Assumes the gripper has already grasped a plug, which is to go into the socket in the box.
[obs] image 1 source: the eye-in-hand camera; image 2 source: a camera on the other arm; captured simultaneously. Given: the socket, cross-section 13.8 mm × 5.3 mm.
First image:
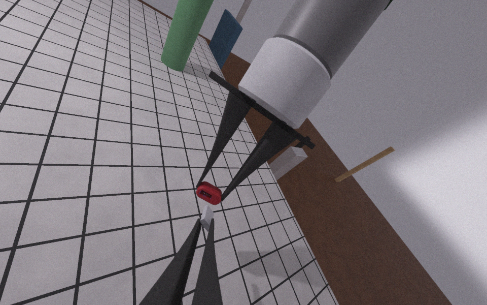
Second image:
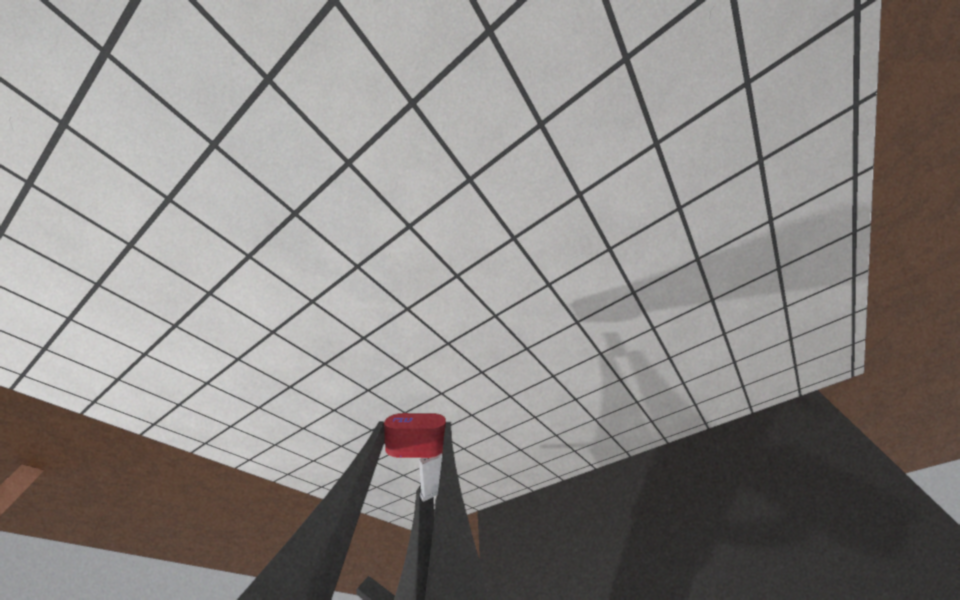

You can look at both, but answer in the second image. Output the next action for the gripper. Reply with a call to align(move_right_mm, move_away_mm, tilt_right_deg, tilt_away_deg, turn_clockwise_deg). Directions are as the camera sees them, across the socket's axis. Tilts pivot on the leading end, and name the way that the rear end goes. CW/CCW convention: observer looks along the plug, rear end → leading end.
align(-11.7, -7.0, -3, -5, -28)
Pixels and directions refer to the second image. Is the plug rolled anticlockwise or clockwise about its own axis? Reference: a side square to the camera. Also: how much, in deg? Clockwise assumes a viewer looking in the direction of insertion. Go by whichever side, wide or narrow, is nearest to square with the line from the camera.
clockwise, 19°
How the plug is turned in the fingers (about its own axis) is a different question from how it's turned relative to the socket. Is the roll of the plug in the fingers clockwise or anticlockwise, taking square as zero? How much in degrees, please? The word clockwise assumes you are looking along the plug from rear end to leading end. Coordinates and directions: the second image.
anticlockwise, 30°
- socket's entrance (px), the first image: (206, 194)
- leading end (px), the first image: (209, 209)
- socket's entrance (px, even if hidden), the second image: (408, 451)
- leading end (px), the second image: (432, 456)
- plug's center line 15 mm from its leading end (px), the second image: (433, 480)
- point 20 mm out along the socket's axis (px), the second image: (409, 487)
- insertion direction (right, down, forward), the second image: [0.02, -0.99, -0.16]
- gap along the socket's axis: 9.1 mm
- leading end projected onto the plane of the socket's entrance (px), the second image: (432, 440)
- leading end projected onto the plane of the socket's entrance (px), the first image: (210, 205)
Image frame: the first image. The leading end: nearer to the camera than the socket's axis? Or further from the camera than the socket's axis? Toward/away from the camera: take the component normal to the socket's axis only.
further
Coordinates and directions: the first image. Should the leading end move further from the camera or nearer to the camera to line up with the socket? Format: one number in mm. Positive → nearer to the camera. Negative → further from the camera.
11.5
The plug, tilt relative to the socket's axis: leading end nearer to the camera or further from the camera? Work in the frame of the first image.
nearer
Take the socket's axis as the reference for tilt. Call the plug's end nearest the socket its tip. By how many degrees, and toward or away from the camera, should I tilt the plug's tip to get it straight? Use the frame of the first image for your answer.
6 degrees, away from the camera.
